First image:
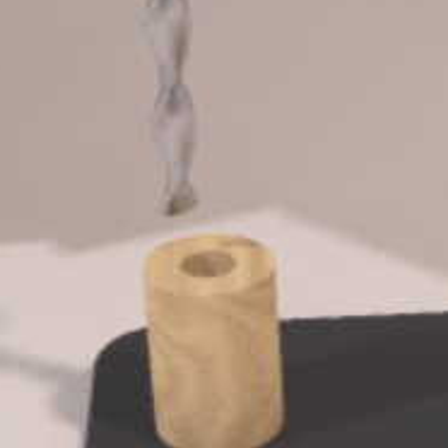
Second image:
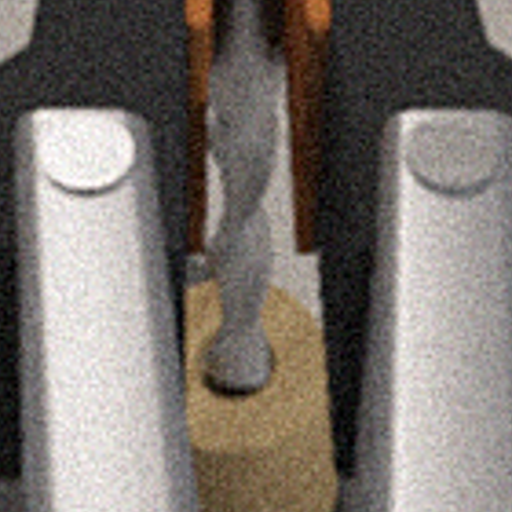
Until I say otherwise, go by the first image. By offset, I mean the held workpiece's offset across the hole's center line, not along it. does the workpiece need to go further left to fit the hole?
no
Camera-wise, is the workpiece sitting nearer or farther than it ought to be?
farther
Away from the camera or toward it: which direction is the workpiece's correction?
Toward the camera.
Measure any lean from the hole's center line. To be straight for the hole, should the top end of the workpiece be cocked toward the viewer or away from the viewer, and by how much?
Away from the viewer, 8°
